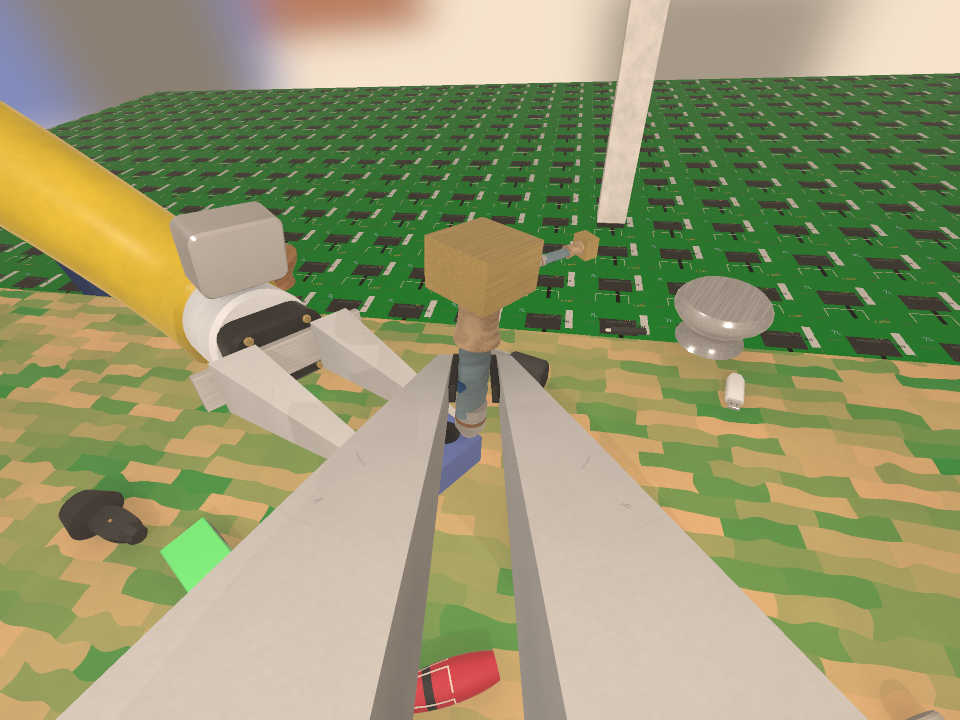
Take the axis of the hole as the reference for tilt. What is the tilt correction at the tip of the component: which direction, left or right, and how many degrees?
Right, 2°
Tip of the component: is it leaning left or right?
Left.
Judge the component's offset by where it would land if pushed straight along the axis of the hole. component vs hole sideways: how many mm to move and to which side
9.3 mm, left
